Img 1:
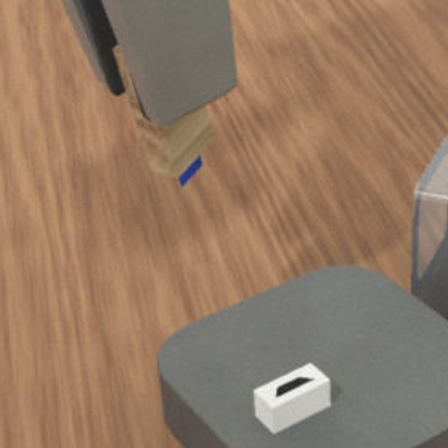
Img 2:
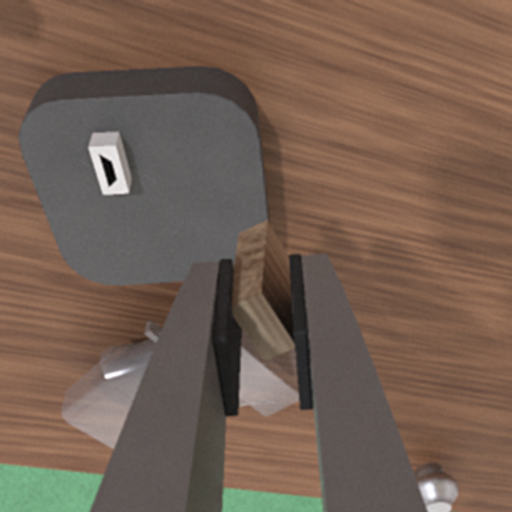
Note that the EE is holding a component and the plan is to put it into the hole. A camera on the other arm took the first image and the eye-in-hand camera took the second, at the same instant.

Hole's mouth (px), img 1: (291, 385)
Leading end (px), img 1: (189, 175)
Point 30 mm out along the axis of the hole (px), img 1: (284, 243)
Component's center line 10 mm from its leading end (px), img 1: (176, 132)
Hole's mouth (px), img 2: (109, 170)
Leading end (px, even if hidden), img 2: (269, 240)
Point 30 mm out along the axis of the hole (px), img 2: (87, 256)
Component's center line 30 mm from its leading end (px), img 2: (263, 323)
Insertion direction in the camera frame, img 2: [-0.10, -0.71, 0.69]
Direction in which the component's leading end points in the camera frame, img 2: [-0.06, -0.58, 0.81]
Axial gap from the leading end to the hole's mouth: 25.9 mm
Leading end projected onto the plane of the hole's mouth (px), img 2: (266, 170)
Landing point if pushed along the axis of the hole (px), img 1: (200, 288)

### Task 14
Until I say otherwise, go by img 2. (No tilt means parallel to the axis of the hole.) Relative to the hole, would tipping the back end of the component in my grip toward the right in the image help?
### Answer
Yes

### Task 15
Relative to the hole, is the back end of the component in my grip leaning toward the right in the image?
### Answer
No

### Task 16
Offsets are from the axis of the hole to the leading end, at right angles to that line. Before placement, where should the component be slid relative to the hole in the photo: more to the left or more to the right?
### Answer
It should be slid more to the left.

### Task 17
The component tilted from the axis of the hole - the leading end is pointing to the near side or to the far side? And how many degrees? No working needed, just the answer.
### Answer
Far side, 10°

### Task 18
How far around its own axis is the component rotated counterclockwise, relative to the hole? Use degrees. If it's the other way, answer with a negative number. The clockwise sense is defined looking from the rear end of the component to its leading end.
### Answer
+24

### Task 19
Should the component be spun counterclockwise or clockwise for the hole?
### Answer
Clockwise
